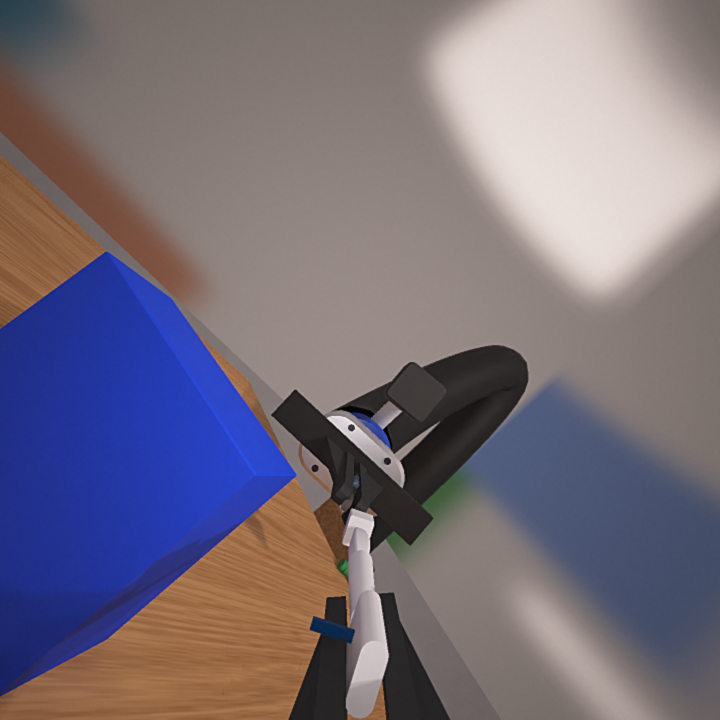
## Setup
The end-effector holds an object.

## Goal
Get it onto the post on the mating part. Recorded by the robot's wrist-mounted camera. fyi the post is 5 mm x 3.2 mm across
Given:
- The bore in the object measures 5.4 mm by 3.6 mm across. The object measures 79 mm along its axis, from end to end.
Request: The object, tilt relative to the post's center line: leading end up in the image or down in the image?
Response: up
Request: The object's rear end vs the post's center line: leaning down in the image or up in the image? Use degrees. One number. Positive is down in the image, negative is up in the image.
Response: 5
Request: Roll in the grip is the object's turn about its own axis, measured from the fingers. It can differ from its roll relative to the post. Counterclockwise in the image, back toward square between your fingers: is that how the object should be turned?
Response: Yes
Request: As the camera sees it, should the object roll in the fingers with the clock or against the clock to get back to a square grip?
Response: against the clock
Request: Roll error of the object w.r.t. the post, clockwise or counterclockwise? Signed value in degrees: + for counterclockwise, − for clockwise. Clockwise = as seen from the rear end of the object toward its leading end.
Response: 24
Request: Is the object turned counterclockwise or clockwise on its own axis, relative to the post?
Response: counterclockwise
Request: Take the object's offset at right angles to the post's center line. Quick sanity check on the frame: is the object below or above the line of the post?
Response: Below
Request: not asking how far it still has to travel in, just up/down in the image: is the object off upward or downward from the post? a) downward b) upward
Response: a
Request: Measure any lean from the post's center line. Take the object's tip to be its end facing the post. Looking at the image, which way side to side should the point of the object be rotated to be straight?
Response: Right
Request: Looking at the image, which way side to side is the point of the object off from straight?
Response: Left
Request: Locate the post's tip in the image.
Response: (346, 505)
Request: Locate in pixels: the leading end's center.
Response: (357, 525)
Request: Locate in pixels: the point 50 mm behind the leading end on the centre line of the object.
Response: (362, 594)
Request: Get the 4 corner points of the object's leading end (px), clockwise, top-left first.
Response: (351, 507), (373, 515), (364, 542), (342, 535)
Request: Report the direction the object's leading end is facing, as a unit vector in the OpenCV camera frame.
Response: [-0.03, 0.09, 1.00]
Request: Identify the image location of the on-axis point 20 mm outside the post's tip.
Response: (340, 517)
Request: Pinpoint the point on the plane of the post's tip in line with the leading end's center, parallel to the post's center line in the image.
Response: (358, 524)
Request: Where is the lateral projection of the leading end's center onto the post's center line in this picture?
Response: (345, 505)
